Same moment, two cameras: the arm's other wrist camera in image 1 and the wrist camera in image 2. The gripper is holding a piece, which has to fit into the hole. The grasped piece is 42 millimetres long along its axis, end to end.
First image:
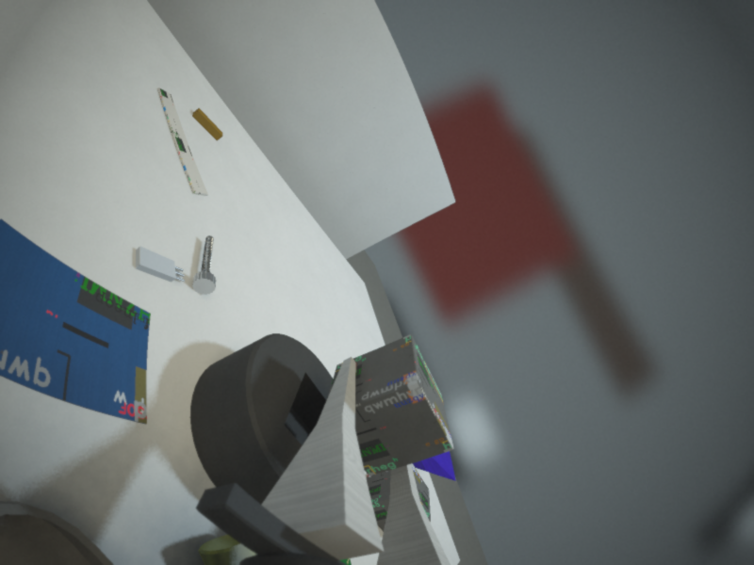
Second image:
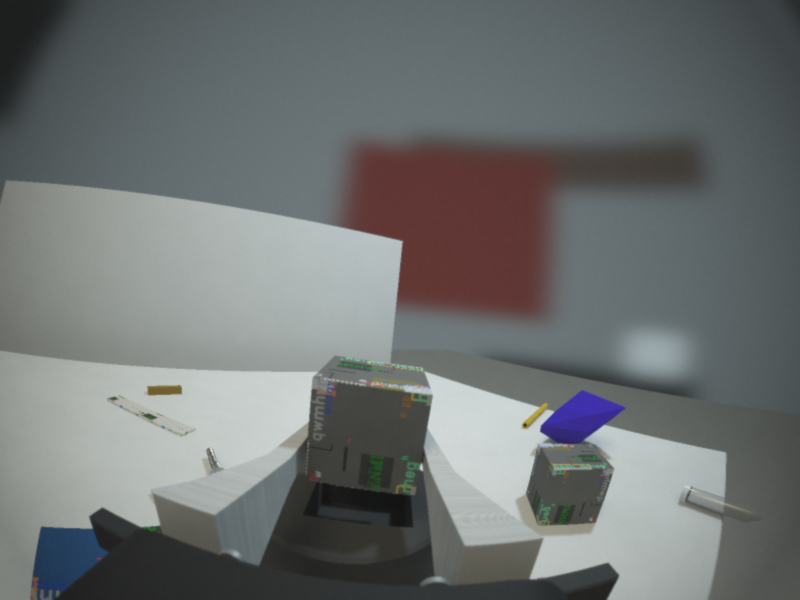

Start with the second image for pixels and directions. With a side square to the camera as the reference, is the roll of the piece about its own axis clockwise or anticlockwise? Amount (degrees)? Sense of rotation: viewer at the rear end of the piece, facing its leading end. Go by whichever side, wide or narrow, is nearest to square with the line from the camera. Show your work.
Across its leading end, its midline runs from [316, 455] to [412, 469]
Square to the camera, that would run from [316, 456] to [412, 469]
So it's rolled about 2° clockwise
Answer: Clockwise, 2°
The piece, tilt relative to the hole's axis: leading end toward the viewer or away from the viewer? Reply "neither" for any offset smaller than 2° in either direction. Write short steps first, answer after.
Leading end at [364, 463]
30 mm back along its center line: [372, 400]
If it were straight, that would be at [369, 399]
The difference has a component of 0.5 px toward the viewer
At about 0.71 px/mm, that's 0.5 / 0.71 = 0.7 mm
Its rear end leans asin(0.7 / 30) = 1° that way, so its leading end points away from the viewer
Answer: neither
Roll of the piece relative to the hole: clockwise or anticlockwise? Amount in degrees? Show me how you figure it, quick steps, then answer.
Across its leading end, its midline runs from [316, 455] to [412, 469]
Matched to the hole, that would run from [316, 455] to [412, 469]
So it's rolled about 0°
Answer: 0°
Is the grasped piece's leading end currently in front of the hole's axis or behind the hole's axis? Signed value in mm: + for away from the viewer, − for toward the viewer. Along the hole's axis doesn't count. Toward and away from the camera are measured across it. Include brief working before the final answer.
The second image: leading end at [364, 463], hole at [362, 494]
The first image: leading end at [351, 419], hole at [320, 426]
Let g be the gap along the axis, d the offset away from the second image's camera, and s the offset to the right in the second image
s ≈ -0.2 mm
In the second image it looks 13.9 mm out along the axis: 0.84 g + 0.55 d = 13.9
In the first image it looks 1.7 mm across the axis (down is positive): -0.6 d + 0.8 s = 1.7
Solving: g = 18.6 mm, d = -3.1 mm
Answer: -3.1
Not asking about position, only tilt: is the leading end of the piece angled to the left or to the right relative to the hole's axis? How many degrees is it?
Left, 2°
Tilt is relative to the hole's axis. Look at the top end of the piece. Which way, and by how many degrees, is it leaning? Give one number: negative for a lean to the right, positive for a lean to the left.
-2°
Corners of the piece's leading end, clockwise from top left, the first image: [336, 364], [372, 420], [368, 475], [321, 416]
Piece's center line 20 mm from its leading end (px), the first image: [388, 406]
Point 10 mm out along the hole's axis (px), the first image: [337, 420]
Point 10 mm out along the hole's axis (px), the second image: [363, 477]
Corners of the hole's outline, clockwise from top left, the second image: [323, 466], [409, 476], [413, 527], [302, 514]
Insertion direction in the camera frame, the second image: [-0.10, 0.99, -0.01]
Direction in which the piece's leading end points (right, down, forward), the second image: [-0.14, 0.99, 0.01]
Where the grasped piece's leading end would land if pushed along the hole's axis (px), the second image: [361, 498]
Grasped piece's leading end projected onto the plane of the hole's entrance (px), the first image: [319, 430]
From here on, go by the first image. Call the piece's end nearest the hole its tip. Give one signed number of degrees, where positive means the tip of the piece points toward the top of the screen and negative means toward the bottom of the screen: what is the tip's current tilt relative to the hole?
3
